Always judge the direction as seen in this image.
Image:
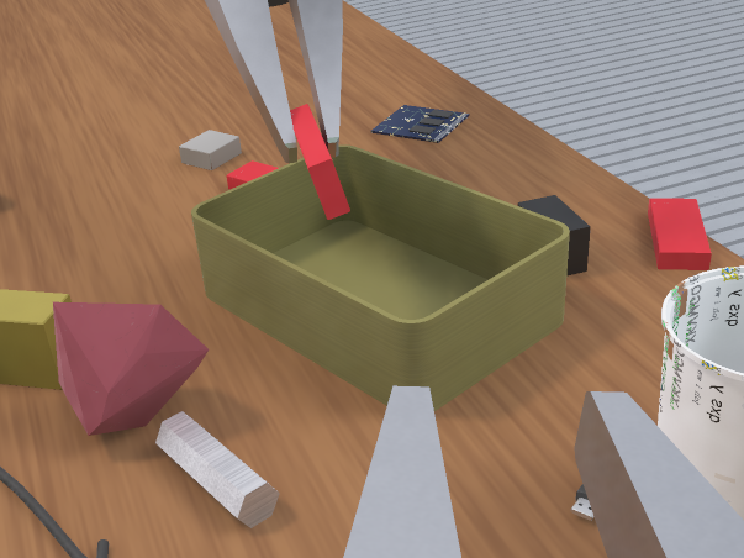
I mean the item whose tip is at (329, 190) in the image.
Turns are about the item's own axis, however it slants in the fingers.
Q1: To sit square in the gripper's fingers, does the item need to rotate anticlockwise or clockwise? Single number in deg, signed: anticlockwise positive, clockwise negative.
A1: -15
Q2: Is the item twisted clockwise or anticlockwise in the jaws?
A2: Anticlockwise
